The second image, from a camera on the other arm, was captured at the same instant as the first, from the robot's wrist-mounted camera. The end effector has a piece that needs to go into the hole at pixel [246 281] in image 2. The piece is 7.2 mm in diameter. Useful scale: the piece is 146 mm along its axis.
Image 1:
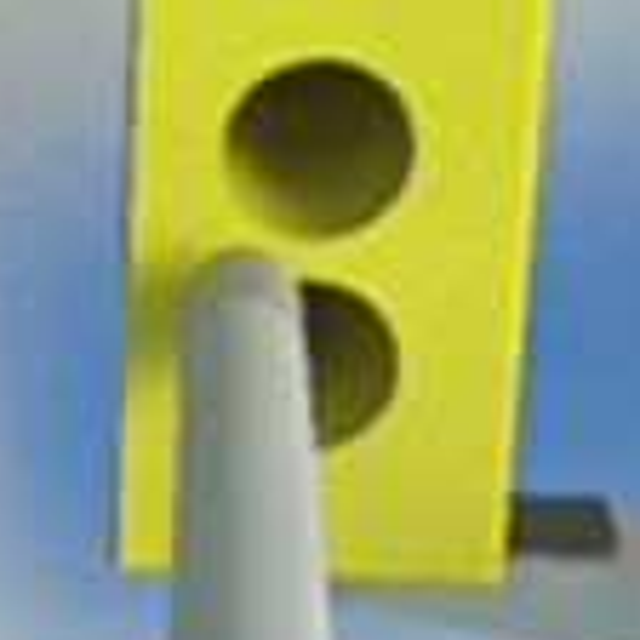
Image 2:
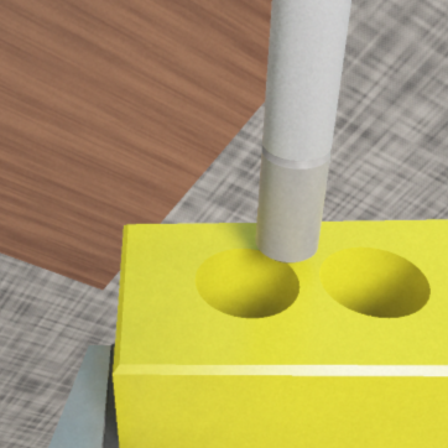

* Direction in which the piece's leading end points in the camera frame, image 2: [0.06, 0.84, 0.54]
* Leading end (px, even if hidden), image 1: (239, 295)
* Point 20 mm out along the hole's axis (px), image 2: (256, 129)
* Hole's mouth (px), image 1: (304, 366)
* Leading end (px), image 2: (285, 248)
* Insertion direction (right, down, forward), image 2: [0.06, 0.84, 0.54]
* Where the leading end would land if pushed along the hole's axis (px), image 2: (285, 256)
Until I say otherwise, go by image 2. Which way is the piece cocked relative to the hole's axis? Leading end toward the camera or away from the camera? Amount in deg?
0 degrees
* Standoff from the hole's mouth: 1.2 mm
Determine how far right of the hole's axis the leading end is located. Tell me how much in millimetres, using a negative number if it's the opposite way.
4.1
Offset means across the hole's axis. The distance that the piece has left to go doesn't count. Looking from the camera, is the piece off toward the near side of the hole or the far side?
Far side
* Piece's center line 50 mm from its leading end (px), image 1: (245, 570)
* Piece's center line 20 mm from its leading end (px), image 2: (301, 97)
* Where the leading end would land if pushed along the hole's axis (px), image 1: (239, 290)
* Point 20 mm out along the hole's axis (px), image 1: (313, 466)
